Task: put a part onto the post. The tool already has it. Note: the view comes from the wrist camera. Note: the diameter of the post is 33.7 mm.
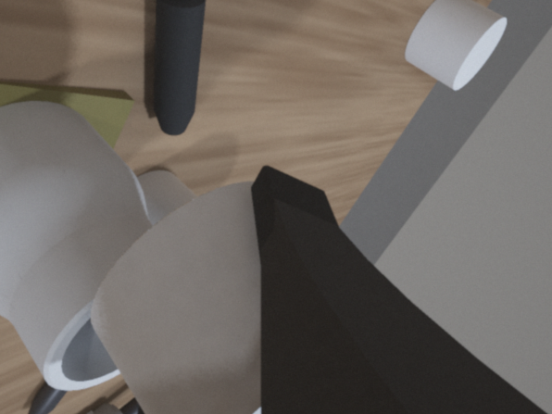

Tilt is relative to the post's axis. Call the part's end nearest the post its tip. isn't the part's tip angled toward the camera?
yes

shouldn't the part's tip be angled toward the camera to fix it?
no

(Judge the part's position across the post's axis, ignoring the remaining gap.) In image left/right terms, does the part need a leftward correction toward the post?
Yes

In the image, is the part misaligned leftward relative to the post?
No

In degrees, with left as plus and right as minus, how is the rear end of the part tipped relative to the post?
+3.1°

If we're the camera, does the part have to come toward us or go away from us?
away from us

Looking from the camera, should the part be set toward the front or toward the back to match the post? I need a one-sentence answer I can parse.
It should be set toward the back.
